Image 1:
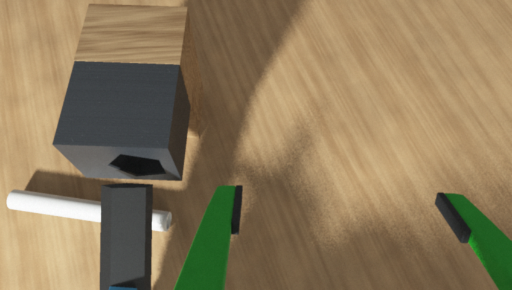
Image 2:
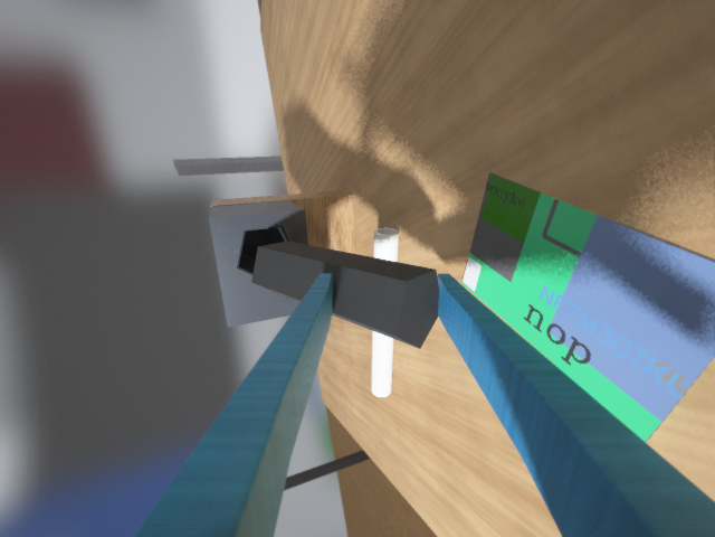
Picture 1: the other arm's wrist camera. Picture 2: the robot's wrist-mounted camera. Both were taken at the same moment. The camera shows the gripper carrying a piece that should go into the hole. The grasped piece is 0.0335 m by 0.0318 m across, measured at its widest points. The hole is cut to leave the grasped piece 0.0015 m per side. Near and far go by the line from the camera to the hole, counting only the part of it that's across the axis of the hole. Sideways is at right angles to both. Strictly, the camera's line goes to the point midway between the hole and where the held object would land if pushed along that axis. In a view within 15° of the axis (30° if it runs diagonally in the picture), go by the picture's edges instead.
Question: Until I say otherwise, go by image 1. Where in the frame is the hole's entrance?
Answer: (138, 166)

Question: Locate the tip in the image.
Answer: (127, 185)

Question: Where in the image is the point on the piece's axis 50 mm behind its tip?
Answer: (126, 260)

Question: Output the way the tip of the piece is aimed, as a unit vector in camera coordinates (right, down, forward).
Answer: [0.02, -1.00, -0.01]

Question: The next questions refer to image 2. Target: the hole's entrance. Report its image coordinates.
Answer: (268, 253)

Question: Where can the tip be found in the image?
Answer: (275, 267)

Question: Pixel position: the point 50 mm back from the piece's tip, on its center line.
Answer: (331, 283)

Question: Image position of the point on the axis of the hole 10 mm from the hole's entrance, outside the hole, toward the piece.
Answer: (270, 257)

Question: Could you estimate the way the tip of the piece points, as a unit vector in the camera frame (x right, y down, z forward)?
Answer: [-0.73, -0.16, 0.66]

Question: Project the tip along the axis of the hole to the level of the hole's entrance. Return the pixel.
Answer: (272, 261)

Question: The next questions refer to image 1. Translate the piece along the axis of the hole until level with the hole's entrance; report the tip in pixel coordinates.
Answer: (131, 167)

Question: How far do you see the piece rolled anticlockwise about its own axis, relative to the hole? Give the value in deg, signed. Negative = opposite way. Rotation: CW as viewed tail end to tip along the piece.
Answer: -2

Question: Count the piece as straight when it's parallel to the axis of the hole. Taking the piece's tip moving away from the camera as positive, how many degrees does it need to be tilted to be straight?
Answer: 24°

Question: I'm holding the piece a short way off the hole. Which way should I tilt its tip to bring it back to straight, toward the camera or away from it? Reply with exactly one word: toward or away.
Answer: away

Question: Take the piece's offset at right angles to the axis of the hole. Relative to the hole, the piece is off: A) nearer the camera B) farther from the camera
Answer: B

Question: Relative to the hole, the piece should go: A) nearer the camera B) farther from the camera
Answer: A

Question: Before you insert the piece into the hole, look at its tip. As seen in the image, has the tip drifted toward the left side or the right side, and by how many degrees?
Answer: The left side, 8 degrees
